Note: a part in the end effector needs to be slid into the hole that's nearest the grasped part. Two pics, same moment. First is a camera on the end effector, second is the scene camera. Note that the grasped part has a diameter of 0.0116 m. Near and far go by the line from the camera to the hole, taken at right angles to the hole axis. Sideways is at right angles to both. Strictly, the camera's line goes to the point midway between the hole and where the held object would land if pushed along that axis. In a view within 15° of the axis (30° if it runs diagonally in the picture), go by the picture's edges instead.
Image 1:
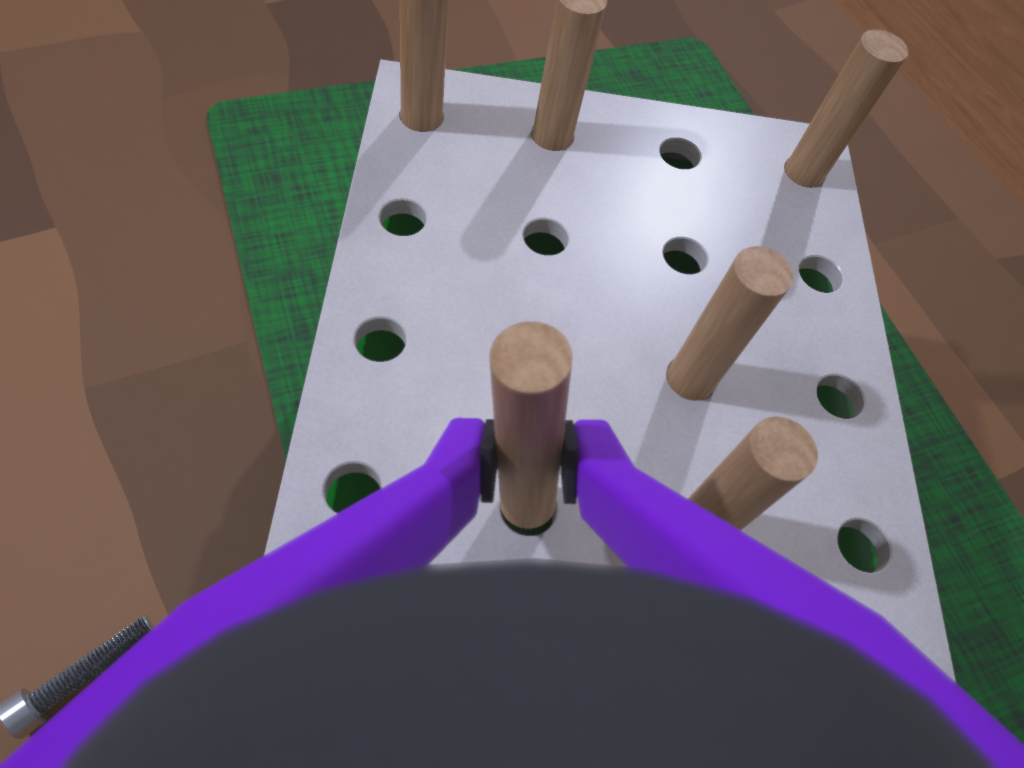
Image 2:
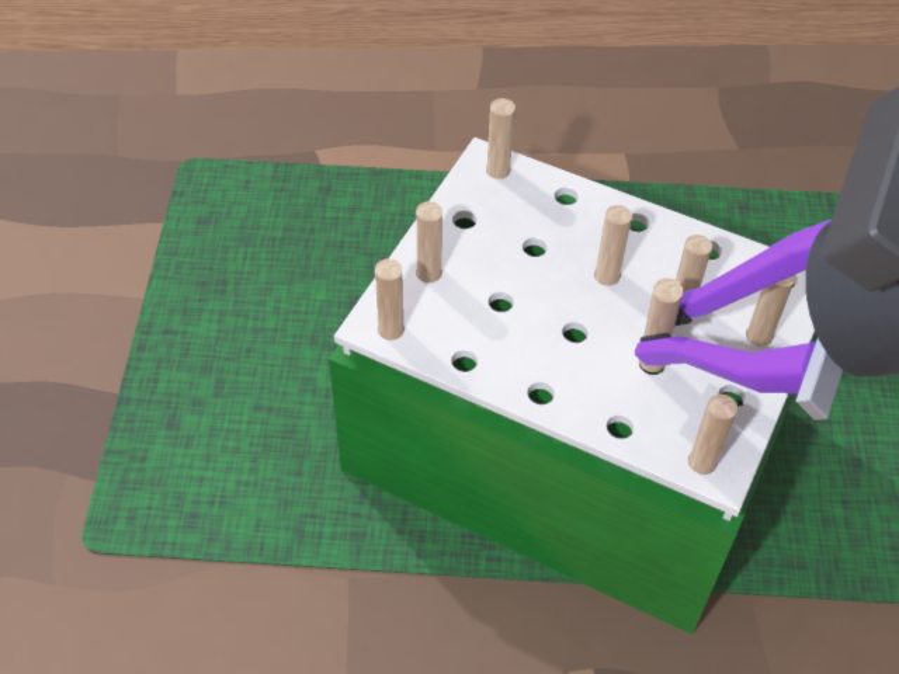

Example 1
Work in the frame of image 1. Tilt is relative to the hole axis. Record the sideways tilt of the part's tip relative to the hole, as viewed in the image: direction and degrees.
Right, 7.0°
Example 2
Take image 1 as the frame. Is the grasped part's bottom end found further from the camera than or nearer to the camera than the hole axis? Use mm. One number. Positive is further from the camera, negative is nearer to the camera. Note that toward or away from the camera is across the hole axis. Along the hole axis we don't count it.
+0.2
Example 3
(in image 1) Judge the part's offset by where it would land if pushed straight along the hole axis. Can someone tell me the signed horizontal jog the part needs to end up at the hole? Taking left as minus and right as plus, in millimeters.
+0.7 mm
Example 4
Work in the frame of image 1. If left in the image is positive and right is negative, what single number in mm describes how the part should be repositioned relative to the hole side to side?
-0.7 mm
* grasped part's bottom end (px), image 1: (528, 501)
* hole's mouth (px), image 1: (528, 508)
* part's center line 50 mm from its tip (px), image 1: (530, 385)
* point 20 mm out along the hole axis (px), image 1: (543, 472)
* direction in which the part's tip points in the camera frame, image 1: [0.01, 0.48, 0.88]
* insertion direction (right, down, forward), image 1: [-0.12, 0.48, 0.87]
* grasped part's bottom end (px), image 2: (652, 360)
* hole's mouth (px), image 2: (652, 363)
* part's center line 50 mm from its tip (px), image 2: (665, 301)
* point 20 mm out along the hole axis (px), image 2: (659, 336)
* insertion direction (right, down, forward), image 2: [-0.02, 0.59, 0.81]
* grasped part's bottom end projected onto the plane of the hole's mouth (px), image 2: (651, 364)
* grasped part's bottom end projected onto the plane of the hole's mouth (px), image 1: (526, 506)
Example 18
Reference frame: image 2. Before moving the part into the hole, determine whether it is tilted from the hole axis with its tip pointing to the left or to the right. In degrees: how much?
right, 0.8 degrees
